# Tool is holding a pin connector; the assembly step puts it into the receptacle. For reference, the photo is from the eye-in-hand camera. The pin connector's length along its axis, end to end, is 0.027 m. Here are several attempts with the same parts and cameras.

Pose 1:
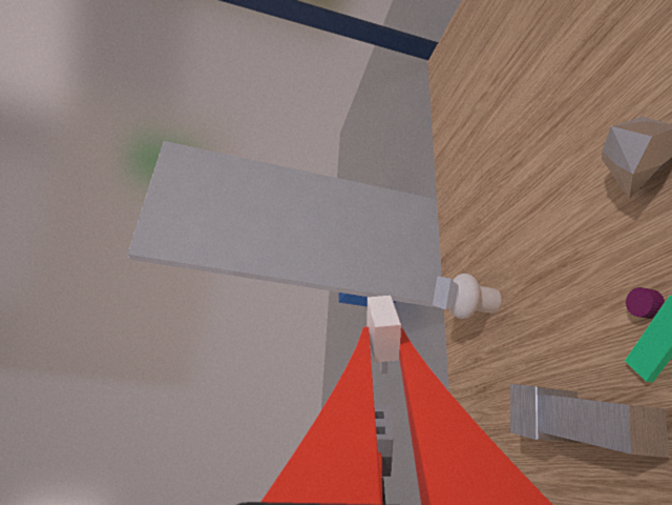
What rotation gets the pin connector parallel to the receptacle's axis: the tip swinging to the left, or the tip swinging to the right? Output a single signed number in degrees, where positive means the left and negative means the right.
0

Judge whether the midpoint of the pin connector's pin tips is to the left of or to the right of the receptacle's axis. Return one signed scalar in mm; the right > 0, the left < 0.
0

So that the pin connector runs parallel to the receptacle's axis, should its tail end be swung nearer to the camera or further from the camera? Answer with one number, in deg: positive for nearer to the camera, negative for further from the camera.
-4

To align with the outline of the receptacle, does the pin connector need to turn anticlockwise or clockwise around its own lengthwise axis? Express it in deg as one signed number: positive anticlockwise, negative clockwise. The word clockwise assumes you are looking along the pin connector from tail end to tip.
-7
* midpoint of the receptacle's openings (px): (380, 421)
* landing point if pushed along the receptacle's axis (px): (379, 422)

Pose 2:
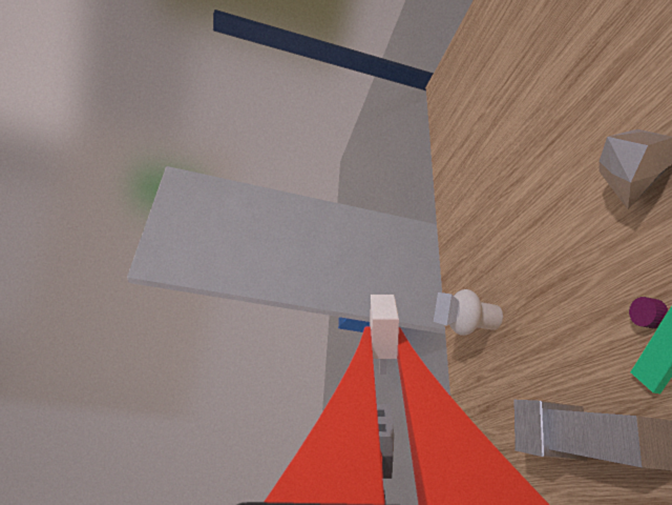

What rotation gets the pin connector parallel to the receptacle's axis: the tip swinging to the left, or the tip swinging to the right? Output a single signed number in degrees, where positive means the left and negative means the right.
0

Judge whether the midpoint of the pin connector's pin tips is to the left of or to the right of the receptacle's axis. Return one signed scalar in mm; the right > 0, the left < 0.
0

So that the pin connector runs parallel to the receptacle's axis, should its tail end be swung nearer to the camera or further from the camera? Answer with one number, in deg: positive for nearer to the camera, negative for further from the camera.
0

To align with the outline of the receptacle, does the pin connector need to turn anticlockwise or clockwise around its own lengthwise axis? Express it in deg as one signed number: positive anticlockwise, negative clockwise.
0
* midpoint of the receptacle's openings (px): (380, 419)
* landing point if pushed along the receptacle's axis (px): (380, 419)

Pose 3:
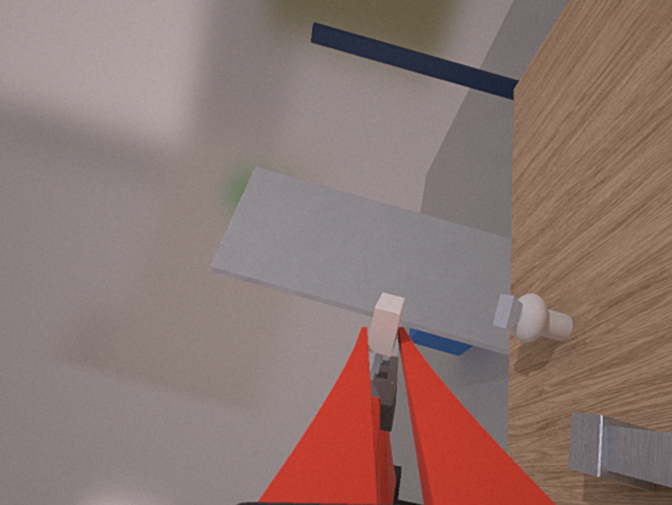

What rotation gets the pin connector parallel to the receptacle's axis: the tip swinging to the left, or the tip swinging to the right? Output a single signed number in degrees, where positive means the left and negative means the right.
-9

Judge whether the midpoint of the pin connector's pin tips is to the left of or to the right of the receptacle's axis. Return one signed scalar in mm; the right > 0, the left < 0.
-3

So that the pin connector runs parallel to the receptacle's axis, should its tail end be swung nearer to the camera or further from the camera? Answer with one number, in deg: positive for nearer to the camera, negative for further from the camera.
7

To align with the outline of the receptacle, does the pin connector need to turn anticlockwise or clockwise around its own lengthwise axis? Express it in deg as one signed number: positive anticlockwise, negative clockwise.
2
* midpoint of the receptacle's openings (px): (384, 368)
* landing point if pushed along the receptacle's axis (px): (377, 376)

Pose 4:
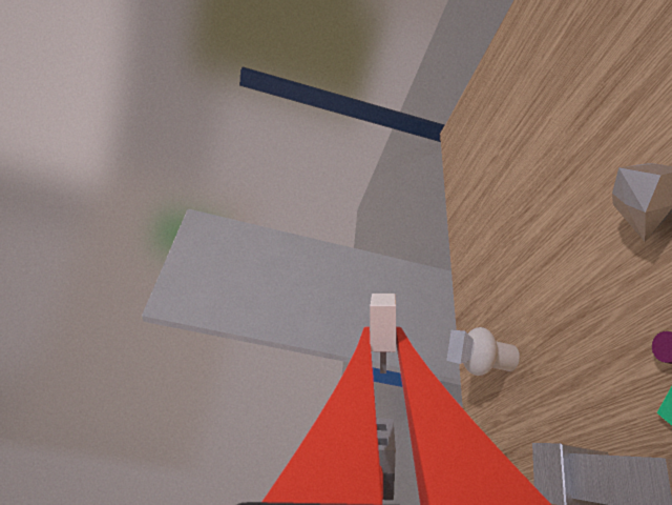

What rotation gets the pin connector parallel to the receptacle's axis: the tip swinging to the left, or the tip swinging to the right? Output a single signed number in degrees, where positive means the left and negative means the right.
1

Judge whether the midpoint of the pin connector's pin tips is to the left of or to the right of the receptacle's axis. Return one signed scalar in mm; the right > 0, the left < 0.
0

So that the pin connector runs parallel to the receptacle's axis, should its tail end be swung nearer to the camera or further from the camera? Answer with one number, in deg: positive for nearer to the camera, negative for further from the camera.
8

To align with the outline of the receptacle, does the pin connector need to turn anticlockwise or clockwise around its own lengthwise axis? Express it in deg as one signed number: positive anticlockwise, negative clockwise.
2
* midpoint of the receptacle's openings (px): (381, 433)
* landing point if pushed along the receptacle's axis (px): (381, 427)

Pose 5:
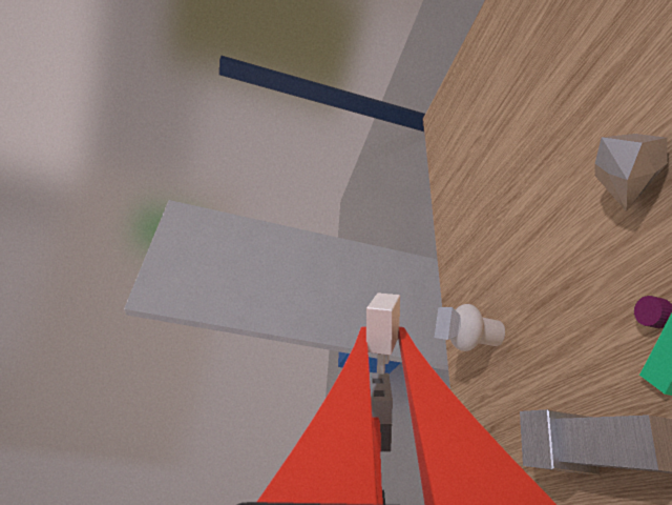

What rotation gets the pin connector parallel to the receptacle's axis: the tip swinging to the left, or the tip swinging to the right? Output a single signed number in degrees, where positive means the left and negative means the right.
0

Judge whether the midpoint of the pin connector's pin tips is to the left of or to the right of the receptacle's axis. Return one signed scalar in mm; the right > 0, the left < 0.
2

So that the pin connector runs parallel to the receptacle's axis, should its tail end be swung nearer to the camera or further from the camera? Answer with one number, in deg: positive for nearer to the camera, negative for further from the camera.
5

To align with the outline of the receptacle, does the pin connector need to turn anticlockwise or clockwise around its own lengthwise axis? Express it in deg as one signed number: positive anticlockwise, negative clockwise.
16
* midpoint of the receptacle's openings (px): (378, 386)
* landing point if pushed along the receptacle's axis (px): (382, 387)

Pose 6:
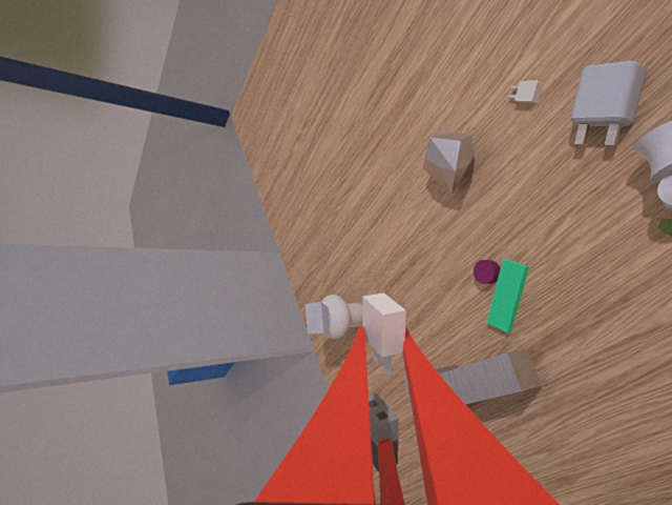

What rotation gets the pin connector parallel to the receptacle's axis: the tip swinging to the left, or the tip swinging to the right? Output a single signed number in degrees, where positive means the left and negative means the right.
-2

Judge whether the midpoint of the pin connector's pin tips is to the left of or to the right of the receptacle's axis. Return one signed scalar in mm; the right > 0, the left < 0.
2

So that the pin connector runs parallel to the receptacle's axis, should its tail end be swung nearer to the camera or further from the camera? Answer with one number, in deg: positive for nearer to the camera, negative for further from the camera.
3

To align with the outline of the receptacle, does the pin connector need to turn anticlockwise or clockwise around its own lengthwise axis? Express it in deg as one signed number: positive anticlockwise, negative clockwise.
6
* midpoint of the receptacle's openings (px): (376, 408)
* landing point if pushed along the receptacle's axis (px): (382, 414)

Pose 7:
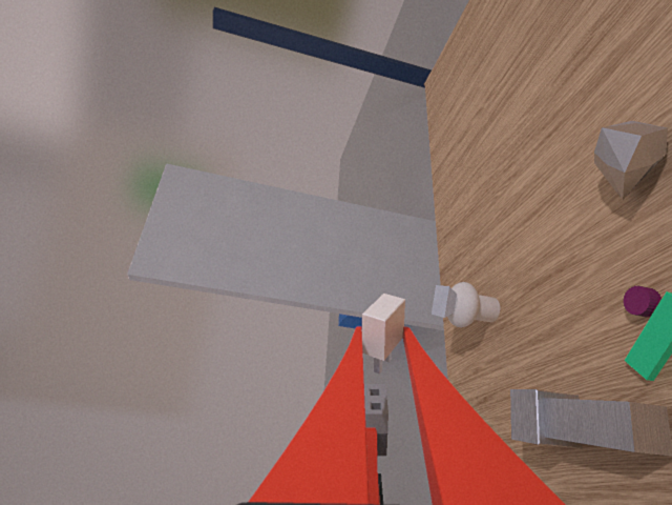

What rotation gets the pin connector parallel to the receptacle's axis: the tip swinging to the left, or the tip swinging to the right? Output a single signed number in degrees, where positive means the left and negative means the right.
0

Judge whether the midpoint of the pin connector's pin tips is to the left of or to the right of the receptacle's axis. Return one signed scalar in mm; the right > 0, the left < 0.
3

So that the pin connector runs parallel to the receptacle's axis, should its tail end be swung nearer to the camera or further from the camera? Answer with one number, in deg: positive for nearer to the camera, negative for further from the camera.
0

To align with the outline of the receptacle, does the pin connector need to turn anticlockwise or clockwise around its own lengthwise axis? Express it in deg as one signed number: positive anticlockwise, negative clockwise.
30
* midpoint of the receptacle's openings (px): (375, 398)
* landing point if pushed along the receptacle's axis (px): (381, 409)

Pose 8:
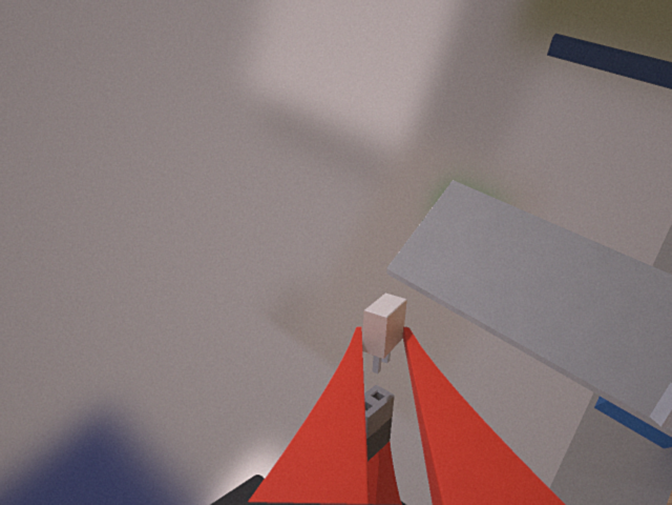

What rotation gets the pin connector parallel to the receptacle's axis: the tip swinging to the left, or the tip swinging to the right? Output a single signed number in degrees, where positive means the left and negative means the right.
0

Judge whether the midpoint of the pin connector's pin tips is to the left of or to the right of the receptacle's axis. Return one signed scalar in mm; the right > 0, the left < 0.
2

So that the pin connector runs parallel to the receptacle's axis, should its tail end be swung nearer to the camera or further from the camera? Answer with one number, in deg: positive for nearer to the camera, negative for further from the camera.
0

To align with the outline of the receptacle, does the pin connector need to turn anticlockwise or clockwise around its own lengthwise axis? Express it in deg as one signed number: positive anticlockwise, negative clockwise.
-10
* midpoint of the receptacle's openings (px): (372, 400)
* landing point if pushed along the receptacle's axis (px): (378, 400)
